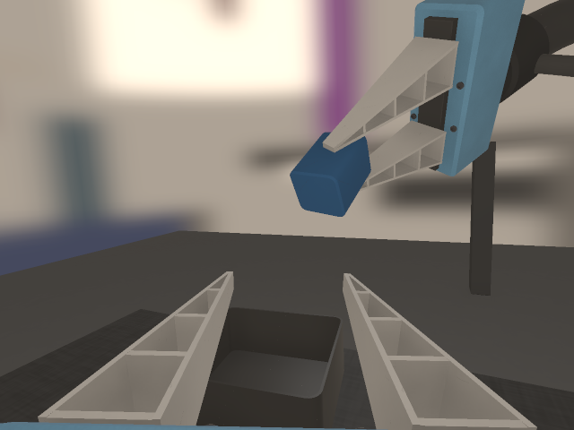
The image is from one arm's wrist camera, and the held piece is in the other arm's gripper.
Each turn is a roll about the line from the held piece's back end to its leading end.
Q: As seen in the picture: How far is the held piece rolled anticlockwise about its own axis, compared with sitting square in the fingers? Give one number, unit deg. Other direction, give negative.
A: 4

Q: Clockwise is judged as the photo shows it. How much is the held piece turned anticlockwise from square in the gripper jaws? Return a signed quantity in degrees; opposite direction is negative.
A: 4

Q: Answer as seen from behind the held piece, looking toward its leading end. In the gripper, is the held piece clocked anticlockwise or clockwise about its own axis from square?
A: Clockwise
